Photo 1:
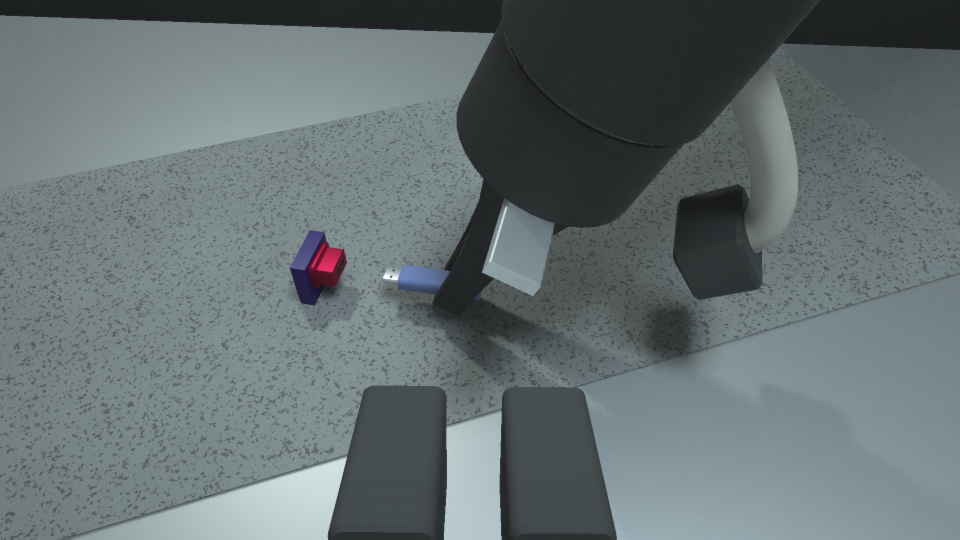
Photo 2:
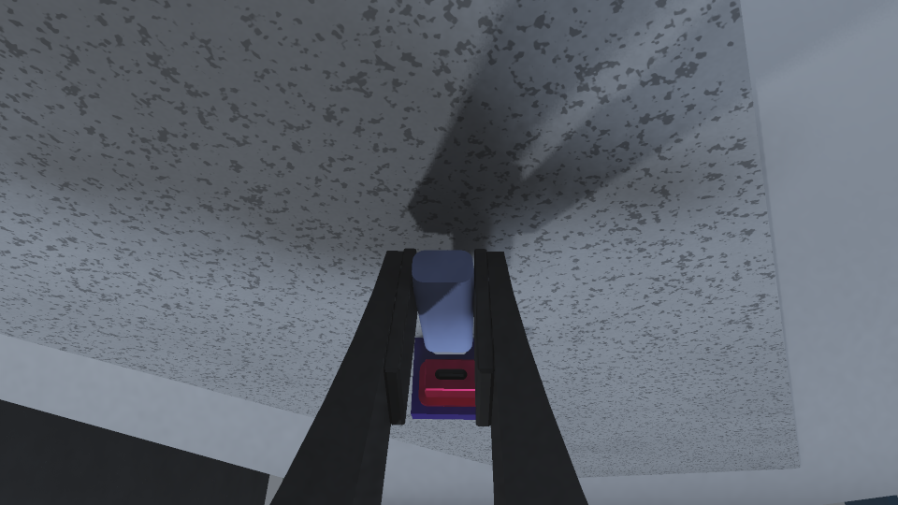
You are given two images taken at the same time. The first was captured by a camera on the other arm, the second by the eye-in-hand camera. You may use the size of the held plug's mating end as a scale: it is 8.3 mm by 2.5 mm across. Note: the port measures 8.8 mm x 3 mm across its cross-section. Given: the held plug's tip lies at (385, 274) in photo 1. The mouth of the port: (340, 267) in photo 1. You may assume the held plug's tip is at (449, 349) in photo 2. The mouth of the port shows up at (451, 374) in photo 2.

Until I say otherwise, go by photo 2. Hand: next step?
It's lined up and straight, so push it straight in.
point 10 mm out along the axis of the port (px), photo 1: (362, 271)
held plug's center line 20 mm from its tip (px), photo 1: (430, 281)
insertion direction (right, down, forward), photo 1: [-0.98, -0.14, 0.16]
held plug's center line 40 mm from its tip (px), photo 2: (442, 270)
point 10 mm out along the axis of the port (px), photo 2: (450, 362)
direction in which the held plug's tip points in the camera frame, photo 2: [0.03, 0.50, 0.87]
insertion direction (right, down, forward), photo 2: [0.02, 0.50, 0.87]
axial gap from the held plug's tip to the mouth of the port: 20 mm
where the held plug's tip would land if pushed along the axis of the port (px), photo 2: (451, 374)
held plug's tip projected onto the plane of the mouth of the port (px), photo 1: (340, 267)
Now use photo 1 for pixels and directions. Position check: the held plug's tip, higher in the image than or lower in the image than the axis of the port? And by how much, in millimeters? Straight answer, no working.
0 mm
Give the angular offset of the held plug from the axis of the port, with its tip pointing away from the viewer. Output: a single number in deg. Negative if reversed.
0
